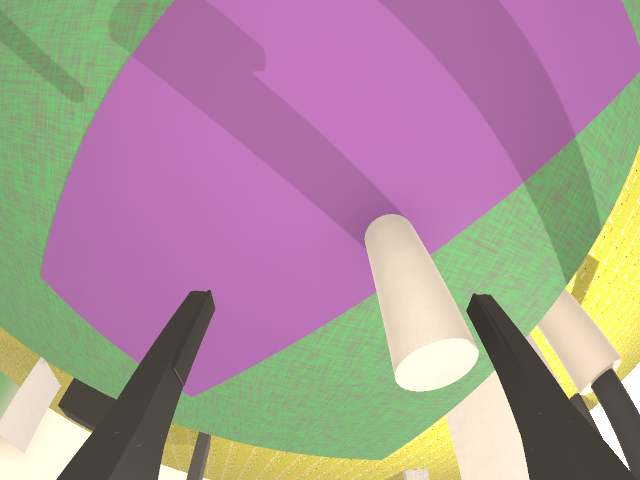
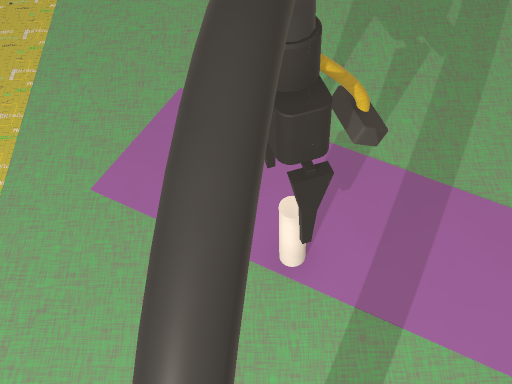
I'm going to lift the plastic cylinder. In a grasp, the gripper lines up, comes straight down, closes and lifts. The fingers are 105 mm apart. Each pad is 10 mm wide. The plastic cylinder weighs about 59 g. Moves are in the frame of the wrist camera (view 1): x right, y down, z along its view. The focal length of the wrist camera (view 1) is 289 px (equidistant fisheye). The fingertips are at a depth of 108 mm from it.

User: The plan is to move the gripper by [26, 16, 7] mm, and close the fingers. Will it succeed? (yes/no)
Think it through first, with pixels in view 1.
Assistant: Open fingertips: [280, 336] and [504, 328]
Their height above the table: 66 mm
Way in: clear.
The fingers overlap it by 27 mm from their tips.
They meet a corner or a slope.
That's too steep for friction to hold.
Answer: no

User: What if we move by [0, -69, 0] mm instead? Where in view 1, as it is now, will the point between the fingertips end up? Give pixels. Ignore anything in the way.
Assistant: [345, 128]

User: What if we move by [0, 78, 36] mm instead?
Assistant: [337, 418]

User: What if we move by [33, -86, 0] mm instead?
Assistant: [421, 97]

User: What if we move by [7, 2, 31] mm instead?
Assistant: [354, 294]

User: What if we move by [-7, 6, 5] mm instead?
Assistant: [327, 316]

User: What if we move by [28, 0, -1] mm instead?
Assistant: [417, 303]

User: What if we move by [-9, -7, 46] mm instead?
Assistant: [321, 273]

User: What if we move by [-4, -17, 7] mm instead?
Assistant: [333, 259]
